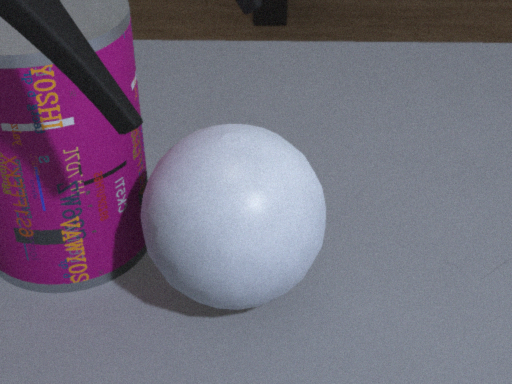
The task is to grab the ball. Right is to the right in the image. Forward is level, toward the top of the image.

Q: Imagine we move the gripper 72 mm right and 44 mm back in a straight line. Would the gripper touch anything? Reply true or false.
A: false
